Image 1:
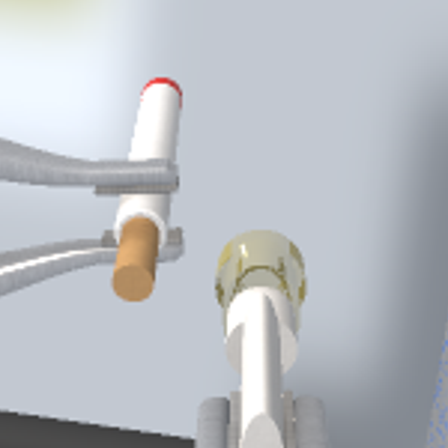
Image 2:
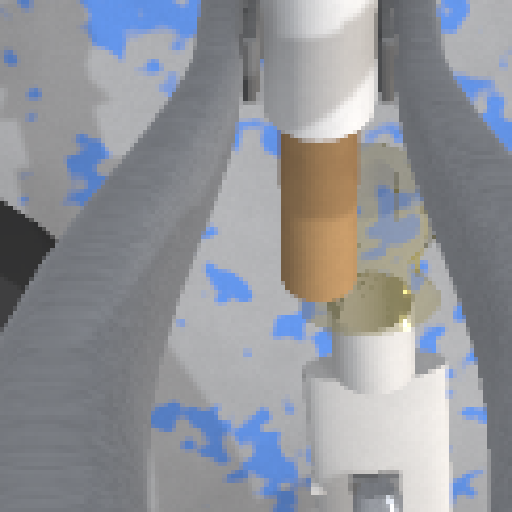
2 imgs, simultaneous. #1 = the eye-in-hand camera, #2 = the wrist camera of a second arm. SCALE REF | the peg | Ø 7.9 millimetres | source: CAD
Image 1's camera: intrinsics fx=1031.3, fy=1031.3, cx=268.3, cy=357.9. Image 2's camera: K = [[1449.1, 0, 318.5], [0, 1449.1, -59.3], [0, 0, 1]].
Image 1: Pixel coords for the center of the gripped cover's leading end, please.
(260, 269)
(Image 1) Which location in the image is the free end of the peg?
(132, 283)
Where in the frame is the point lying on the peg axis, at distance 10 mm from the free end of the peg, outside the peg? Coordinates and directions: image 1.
(128, 309)
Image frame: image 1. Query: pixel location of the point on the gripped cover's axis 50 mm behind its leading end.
(262, 415)
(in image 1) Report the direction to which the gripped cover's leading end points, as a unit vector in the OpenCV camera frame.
[-0.01, -0.47, 0.88]
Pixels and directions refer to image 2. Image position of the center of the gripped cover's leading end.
(362, 178)
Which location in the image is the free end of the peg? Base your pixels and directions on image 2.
(318, 276)
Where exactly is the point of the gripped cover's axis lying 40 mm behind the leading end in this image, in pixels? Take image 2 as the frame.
(377, 414)
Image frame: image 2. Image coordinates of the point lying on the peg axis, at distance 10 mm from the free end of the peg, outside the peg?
(318, 344)
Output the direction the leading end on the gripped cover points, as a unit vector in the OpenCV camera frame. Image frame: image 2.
[-0.07, -0.88, -0.48]
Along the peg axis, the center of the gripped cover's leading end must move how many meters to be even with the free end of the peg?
0.0065 m
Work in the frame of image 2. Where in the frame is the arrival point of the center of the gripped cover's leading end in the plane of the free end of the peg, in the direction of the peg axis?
(363, 136)
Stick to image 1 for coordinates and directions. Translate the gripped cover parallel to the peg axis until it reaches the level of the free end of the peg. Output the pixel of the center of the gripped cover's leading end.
(259, 253)
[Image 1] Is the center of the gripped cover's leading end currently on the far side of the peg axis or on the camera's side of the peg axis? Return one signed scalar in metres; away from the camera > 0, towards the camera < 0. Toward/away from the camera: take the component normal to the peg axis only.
-0.0076
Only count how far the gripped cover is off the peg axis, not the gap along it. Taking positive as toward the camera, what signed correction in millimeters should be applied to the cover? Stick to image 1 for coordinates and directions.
-7.6 mm
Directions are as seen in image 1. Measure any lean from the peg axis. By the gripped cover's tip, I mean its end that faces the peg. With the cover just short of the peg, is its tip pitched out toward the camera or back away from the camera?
Back away from the camera
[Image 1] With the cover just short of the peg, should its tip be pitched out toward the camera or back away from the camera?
Out toward the camera
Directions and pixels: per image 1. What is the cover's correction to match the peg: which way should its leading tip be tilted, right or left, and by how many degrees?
Left, 1.9 degrees
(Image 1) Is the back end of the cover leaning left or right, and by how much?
Left, 1.9°
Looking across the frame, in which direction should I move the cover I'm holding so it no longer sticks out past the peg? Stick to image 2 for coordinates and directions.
To the left.
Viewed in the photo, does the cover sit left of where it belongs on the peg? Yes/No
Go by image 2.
No
